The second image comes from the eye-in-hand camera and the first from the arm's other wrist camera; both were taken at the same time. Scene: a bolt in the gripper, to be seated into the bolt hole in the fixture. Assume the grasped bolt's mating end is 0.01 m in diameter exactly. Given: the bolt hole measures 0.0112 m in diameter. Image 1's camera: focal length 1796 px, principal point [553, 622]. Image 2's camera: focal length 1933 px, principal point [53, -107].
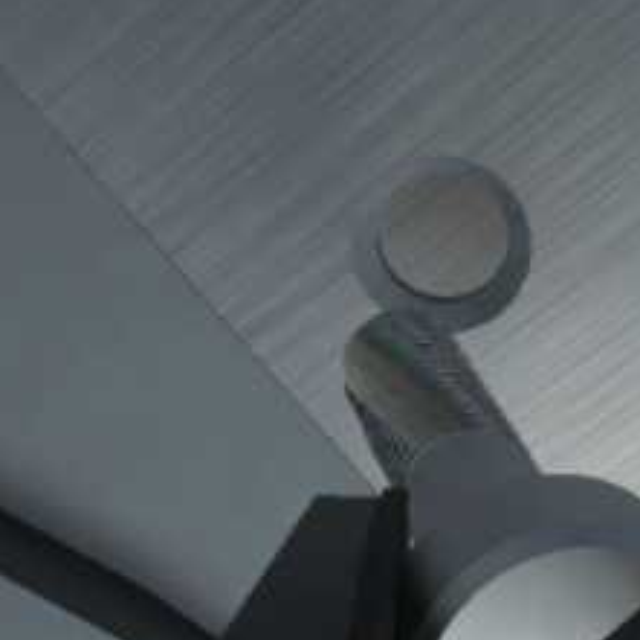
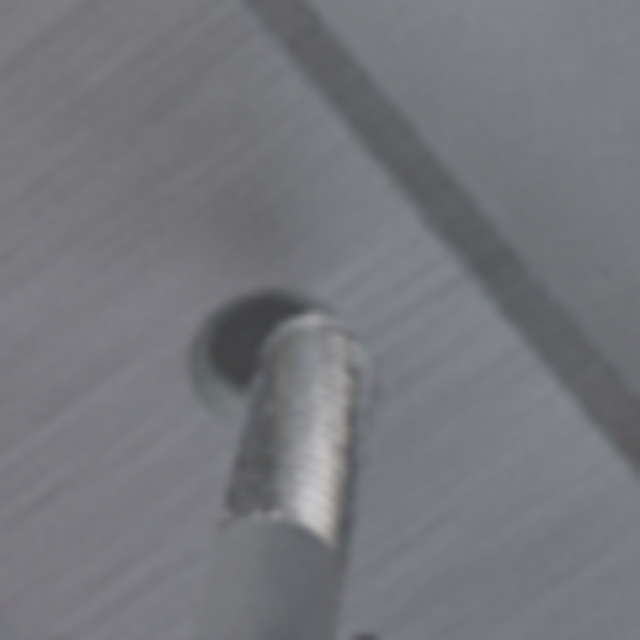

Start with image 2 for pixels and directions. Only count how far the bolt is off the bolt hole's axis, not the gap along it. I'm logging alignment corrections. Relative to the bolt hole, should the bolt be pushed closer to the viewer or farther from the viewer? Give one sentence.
It should be pushed farther from the viewer.
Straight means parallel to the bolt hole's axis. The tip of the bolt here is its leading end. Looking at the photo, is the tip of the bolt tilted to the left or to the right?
To the right.
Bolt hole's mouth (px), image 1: [440, 246]
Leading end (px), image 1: [400, 366]
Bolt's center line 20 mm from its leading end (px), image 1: [451, 460]
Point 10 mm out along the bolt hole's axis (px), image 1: [432, 283]
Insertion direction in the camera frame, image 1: [0.01, -0.48, 0.88]
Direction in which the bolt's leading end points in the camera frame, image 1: [-0.25, -0.45, 0.85]
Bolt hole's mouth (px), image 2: [271, 362]
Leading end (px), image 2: [320, 364]
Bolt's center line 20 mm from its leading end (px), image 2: [289, 511]
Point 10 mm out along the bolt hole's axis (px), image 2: [286, 426]
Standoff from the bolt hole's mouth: 10.8 mm
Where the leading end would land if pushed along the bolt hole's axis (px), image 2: [302, 297]
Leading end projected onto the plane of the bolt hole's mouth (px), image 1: [411, 321]
